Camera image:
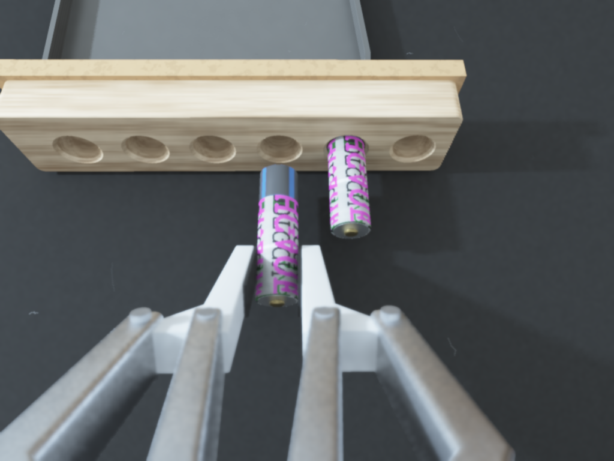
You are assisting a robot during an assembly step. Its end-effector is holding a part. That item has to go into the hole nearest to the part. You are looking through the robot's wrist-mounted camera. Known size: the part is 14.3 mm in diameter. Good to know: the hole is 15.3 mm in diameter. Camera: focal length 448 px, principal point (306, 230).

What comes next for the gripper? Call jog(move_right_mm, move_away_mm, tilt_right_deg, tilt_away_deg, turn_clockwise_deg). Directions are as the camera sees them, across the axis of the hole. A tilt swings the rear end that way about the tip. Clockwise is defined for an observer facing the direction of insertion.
jog(0.0, -0.1, 0, 0, 0)
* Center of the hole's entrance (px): (279, 149)
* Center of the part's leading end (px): (279, 174)
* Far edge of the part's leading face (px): (278, 184)
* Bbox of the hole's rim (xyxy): [260, 137, 298, 160]
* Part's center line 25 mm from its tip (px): (278, 233)
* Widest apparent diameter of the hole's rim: 39 px
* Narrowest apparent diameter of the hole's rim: 23 px
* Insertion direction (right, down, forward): [-0.01, -0.90, 0.44]
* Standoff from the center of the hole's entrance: 11.5 mm
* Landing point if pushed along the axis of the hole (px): (279, 149)
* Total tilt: 0 degrees
